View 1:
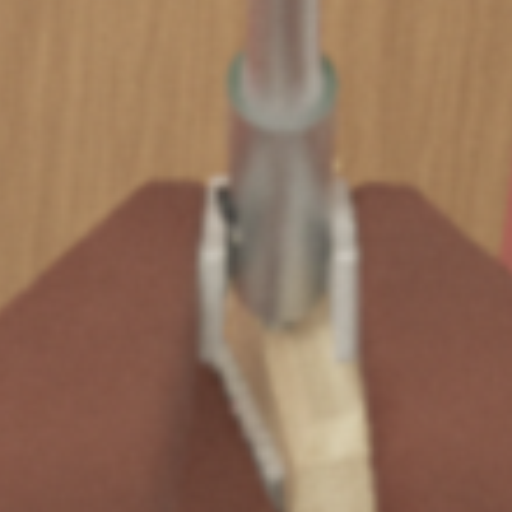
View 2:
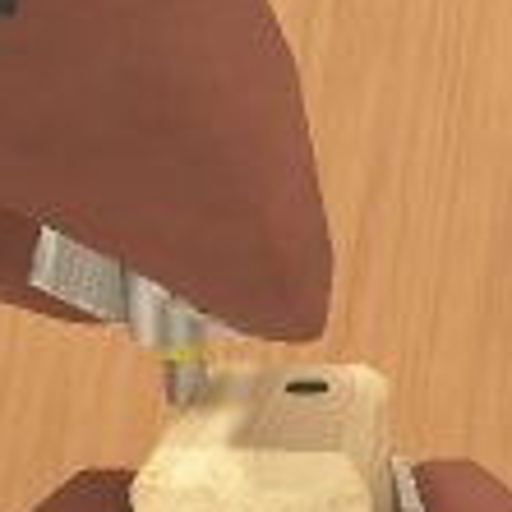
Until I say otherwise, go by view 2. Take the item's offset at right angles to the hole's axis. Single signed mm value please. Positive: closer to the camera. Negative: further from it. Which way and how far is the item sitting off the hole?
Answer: 3.2
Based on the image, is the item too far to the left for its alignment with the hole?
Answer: Yes
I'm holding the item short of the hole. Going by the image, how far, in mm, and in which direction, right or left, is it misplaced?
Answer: 11.5 mm, left
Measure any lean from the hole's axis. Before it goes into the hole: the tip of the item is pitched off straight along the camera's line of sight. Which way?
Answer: Away from the lens
